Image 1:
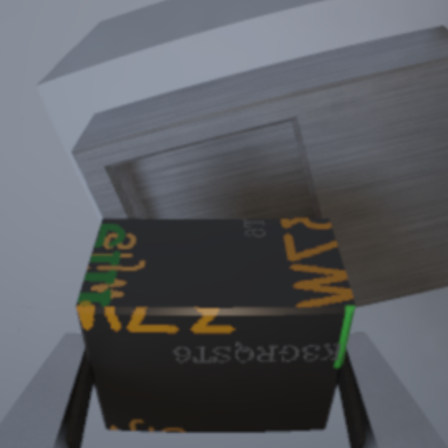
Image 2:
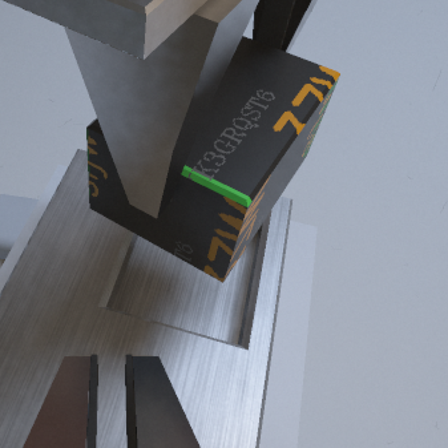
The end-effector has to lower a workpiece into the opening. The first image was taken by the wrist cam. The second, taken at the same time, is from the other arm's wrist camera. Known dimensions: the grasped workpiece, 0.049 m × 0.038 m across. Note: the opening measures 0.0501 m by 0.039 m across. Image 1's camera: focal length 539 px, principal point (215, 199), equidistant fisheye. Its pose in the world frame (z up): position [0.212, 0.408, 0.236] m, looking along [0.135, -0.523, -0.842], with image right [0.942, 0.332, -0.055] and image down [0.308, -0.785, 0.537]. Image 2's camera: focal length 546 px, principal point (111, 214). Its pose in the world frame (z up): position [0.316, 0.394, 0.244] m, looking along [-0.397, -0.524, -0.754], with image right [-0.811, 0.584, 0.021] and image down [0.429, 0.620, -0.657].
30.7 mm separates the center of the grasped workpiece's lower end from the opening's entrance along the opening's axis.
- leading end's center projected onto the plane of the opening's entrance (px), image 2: (187, 253)
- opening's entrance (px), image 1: (220, 207)
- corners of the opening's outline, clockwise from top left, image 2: (151, 184), (265, 211), (242, 342), (106, 303)
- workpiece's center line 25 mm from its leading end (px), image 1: (215, 364)
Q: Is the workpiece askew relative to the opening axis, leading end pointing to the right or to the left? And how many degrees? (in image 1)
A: left, 3°
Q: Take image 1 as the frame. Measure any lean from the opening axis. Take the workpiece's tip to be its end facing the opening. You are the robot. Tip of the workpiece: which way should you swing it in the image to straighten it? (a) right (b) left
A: a
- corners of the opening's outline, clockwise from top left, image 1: (112, 169), (291, 124), (321, 242), (161, 275)
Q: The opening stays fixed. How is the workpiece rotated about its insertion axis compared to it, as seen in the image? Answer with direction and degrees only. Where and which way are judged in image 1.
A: clockwise 17 degrees
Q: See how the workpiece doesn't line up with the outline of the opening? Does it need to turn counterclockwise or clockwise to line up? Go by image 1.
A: counterclockwise
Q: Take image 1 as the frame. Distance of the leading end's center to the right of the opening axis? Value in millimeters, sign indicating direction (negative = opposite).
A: 0.5
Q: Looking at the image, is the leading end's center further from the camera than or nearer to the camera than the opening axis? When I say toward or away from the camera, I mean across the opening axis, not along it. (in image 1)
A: further
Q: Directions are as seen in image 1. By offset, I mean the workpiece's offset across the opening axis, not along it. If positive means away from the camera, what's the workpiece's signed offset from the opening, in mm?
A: +1.2 mm
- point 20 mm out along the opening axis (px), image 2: (201, 211)
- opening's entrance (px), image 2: (191, 254)
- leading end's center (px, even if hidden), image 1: (215, 284)
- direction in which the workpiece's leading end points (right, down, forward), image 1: [0.00, -0.52, 0.85]
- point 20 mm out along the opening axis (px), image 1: (216, 251)
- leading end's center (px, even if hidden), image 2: (202, 183)
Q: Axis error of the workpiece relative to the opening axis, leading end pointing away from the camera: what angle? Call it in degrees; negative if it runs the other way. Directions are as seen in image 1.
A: 1
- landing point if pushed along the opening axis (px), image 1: (221, 211)
